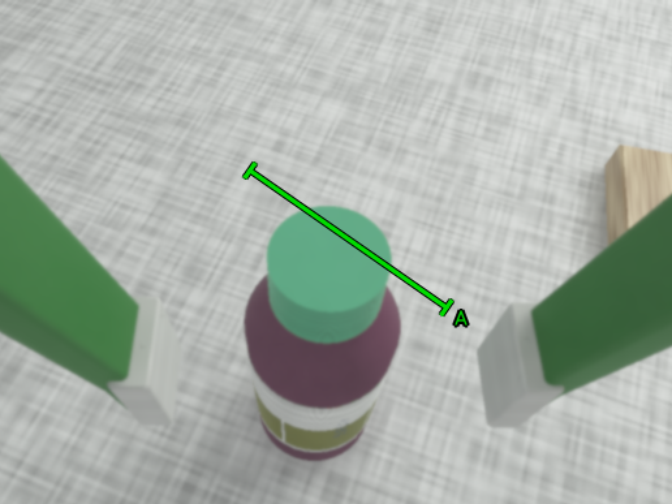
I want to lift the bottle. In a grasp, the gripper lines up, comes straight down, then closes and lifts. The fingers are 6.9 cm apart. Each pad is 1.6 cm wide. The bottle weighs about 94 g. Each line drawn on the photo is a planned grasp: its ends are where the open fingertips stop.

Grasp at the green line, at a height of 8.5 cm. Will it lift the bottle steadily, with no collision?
No.
